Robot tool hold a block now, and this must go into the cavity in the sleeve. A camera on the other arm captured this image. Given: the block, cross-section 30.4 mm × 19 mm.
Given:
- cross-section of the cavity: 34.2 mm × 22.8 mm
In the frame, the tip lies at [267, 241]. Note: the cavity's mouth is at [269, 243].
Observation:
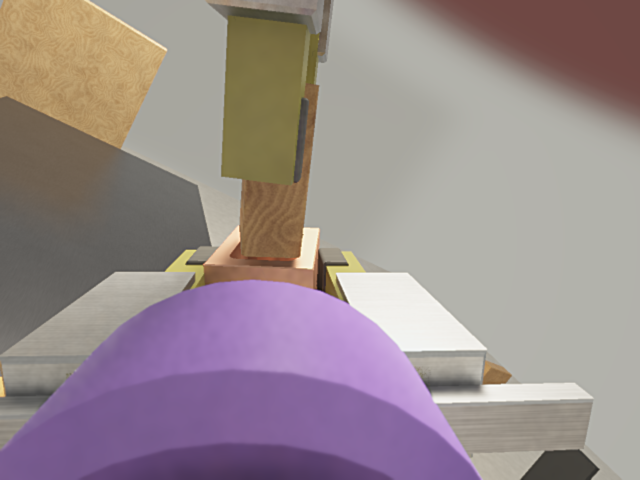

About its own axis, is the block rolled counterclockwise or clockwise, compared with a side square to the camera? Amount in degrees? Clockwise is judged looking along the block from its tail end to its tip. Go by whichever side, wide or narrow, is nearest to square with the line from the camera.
counterclockwise, 7°
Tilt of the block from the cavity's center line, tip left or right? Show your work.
Tip at [267, 241]
10 mm back along its center line: [269, 214]
If it were straight, that would be at [267, 214]
The difference has a component of 2.6 px right
At about 2.93 px/mm, that's 2.6 / 2.93 = 0.9 mm
Its tail end leans asin(0.9 / 10) = 5° that way, so its tip points left
So: left
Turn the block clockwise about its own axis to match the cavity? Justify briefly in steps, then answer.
Across its tip, its midline runs from [240, 240] to [294, 242]
Matched to the cavity, that would run from [240, 238] to [294, 245]
So it's rolled about 15° counterclockwise
So: yes
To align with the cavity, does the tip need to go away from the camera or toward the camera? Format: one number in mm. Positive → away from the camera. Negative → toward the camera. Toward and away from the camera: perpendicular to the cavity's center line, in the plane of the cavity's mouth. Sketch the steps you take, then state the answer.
Tip at [267, 241], cavity at [269, 243]
Gap along the axis ≈ 2.7 mm
Pushed straight in, it lands at [267, 249]
Its miss has a component of 5.4 px toward the camera
Scale that way ≈ 0.89 px/mm
Offset = 5.4 / 0.89 = 6.1 mm
So: 6.1
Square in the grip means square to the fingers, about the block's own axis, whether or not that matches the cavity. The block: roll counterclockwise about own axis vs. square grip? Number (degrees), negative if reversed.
15
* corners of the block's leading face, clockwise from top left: [238, 227], [288, 230], [301, 258], [241, 256]
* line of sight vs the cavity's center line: 72°
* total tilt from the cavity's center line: 5°
